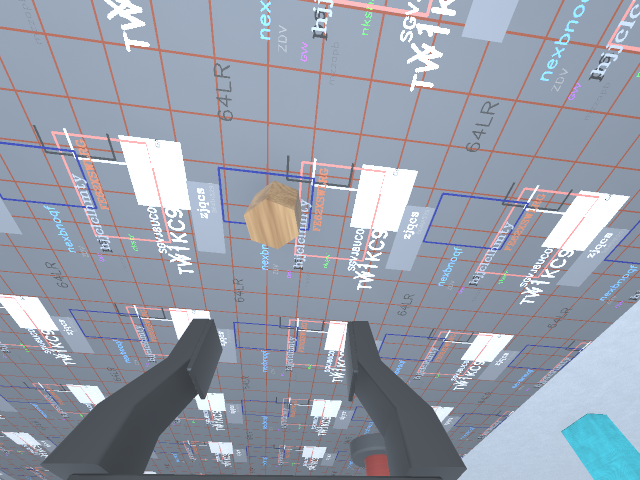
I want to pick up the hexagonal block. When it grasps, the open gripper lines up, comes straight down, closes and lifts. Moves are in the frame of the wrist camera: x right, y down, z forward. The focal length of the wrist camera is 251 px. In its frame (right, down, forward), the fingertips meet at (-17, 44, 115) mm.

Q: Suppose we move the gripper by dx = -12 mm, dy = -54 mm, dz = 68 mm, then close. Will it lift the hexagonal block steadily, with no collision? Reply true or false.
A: true

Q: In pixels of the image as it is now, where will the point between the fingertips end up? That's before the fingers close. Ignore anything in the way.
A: (279, 226)
